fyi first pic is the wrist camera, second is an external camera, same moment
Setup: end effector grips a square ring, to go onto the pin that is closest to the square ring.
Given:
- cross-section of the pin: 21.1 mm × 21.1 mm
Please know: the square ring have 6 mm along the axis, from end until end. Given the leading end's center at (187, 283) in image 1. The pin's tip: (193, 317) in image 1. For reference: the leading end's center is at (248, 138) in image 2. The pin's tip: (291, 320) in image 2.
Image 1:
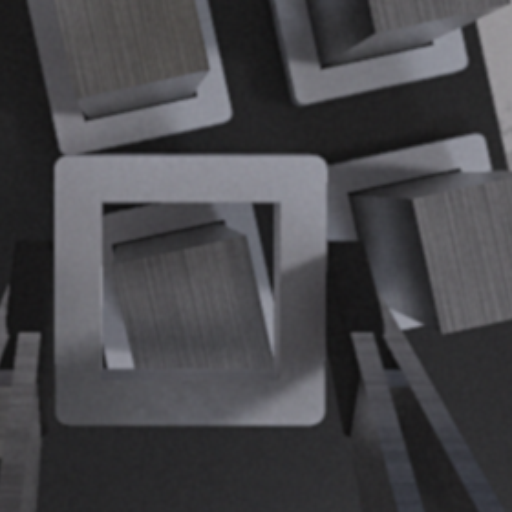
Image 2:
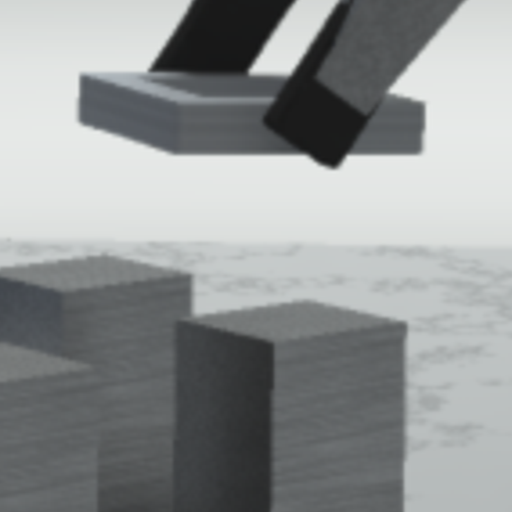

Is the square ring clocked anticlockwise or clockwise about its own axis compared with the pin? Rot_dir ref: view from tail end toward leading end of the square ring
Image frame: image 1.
Clockwise
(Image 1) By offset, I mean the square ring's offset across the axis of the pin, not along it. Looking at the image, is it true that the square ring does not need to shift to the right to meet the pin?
No
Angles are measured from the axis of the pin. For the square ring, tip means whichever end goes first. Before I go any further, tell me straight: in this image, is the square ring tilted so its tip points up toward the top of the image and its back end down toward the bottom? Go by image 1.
Yes
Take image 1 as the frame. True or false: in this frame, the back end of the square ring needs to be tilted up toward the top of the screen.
True
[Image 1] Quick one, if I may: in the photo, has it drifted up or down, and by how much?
Up, 7.3 mm
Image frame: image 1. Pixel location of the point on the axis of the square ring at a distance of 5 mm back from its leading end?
(189, 289)
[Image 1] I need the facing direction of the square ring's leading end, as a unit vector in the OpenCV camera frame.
[0.00, -0.06, 1.00]
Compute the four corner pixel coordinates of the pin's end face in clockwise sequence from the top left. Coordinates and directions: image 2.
(175, 318), (307, 299), (406, 322), (273, 341)
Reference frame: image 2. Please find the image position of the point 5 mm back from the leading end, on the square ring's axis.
(250, 99)
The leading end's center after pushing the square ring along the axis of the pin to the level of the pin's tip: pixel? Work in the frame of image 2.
(245, 327)
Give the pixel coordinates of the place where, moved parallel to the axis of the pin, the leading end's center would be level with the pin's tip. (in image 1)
(180, 269)
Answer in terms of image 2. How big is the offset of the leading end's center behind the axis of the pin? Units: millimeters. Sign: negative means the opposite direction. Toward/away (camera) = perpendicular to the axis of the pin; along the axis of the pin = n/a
-4.9
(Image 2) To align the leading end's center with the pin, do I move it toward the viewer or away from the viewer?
Away
